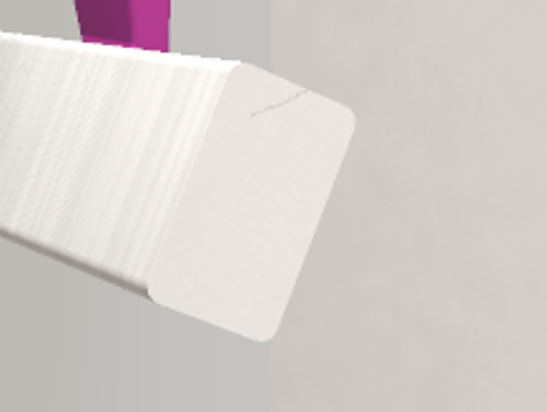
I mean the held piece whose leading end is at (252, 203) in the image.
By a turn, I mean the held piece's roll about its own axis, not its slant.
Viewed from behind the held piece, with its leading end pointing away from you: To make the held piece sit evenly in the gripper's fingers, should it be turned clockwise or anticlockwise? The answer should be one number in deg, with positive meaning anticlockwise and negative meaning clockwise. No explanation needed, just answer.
-20
